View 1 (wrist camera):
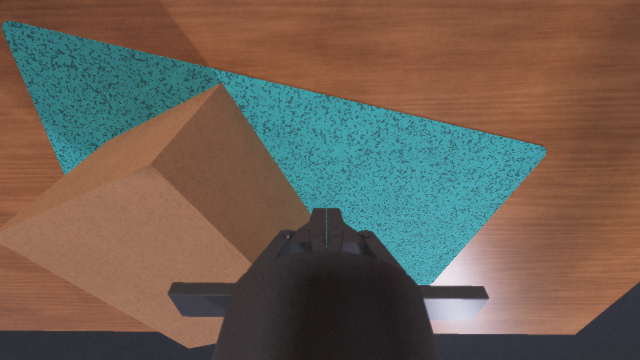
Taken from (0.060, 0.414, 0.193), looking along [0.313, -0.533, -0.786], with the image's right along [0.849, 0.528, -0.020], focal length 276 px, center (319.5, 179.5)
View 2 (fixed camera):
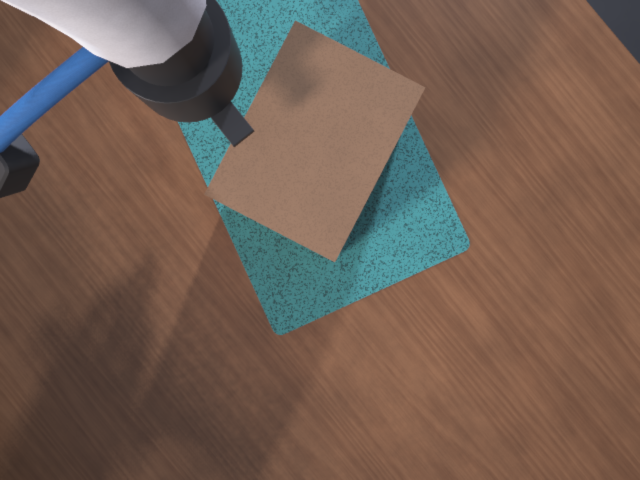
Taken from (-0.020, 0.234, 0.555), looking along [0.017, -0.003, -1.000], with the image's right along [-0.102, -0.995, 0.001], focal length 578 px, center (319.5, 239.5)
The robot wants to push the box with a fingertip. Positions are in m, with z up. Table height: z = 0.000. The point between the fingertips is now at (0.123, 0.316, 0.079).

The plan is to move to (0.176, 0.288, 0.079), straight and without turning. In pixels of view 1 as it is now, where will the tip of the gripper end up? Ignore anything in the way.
(368, 269)

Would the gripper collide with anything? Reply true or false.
false
